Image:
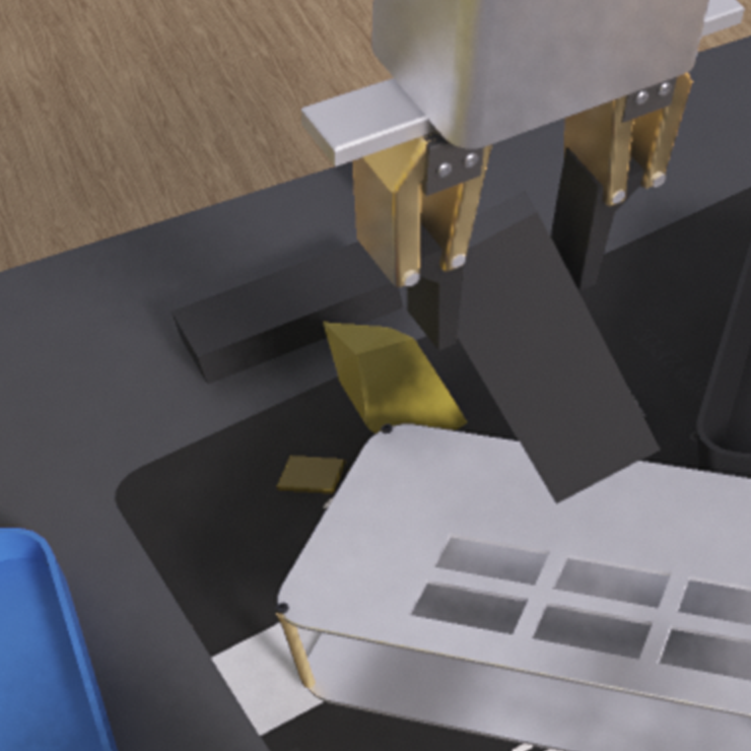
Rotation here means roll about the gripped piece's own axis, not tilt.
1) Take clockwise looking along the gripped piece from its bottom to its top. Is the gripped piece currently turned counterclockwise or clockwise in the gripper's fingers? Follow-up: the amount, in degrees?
22° counterclockwise
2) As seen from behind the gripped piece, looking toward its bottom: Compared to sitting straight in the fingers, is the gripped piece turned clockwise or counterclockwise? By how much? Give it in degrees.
22° clockwise
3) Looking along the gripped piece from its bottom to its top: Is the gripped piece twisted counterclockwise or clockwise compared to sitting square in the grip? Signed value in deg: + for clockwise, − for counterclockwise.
-22
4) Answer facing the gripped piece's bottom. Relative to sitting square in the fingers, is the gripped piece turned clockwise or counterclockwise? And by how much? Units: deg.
22° counterclockwise
